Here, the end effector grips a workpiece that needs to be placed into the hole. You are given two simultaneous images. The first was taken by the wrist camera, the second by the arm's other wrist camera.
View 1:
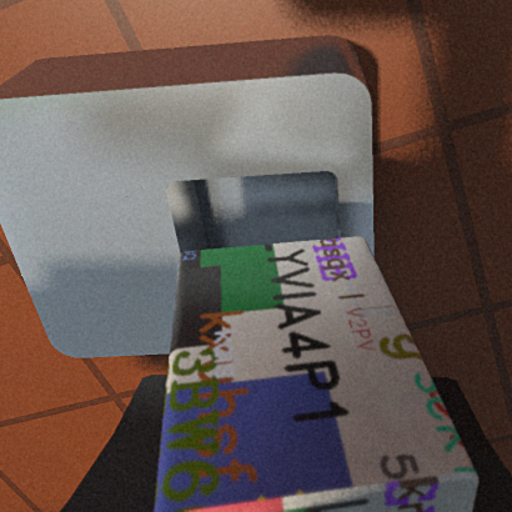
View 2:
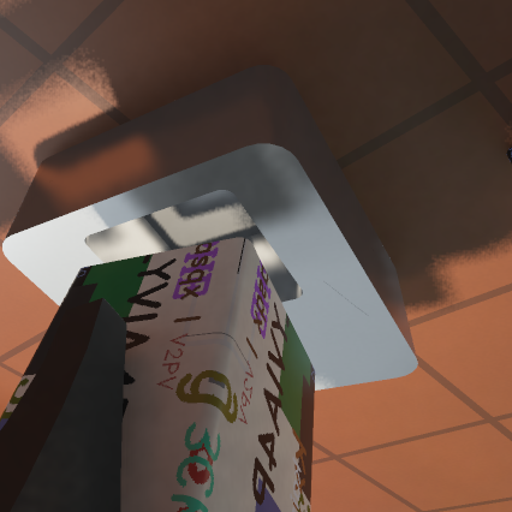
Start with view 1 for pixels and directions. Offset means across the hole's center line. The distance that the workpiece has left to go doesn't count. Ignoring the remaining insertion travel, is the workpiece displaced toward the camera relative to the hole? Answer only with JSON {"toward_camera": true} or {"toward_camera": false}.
{"toward_camera": false}
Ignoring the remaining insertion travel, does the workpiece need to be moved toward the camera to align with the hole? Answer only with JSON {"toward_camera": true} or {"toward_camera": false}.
{"toward_camera": true}
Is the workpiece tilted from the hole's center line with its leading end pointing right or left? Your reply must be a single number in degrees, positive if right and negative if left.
-8
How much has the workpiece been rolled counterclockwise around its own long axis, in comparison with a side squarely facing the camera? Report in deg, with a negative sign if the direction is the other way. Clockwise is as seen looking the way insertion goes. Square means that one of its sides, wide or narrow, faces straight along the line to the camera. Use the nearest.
-6
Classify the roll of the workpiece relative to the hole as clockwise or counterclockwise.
Clockwise
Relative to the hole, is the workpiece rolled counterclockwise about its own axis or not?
No
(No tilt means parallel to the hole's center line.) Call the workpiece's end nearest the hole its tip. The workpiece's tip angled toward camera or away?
away
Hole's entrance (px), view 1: (259, 246)
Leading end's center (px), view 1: (276, 316)
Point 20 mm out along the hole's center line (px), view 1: (249, 346)
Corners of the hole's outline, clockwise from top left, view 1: (163, 181), (337, 170), (344, 302), (193, 310)
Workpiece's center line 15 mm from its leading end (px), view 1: (290, 406)
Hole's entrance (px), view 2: (194, 267)
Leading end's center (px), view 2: (196, 320)
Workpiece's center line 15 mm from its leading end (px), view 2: (168, 425)
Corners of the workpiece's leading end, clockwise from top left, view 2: (75, 267), (248, 233), (318, 374), (156, 385)
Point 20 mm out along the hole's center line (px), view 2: (179, 392)
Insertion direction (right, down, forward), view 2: [0.14, -0.63, 0.76]
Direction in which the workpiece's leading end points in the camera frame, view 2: [0.26, -0.53, 0.81]
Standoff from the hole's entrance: 12.0 mm
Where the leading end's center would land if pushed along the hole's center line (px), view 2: (203, 251)
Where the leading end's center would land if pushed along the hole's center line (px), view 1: (279, 261)
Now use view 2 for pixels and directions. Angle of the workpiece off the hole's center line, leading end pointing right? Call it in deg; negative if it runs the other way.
7
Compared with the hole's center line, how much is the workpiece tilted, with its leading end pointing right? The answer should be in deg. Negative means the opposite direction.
7
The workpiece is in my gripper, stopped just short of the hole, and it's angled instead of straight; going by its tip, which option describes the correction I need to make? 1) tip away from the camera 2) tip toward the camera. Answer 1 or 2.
2
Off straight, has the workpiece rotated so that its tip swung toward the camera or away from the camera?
Away from the camera
